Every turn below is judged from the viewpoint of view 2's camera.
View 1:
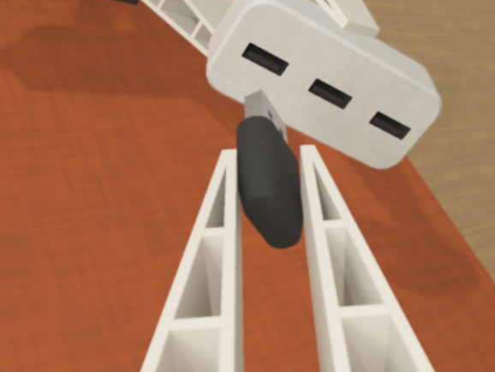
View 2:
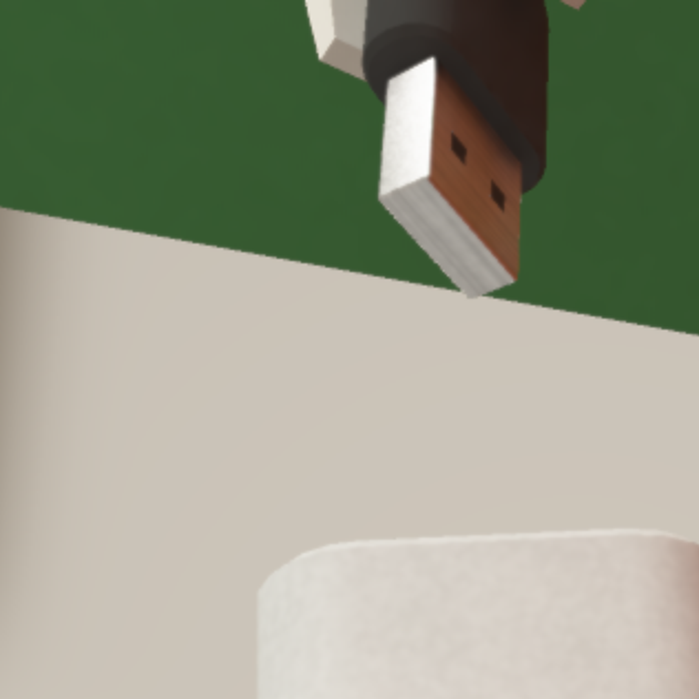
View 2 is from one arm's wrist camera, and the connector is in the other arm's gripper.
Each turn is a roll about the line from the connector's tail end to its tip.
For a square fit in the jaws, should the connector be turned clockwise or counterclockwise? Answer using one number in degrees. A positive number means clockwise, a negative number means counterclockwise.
-24.9
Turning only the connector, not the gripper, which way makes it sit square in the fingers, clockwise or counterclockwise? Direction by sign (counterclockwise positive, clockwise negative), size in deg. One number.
24.9
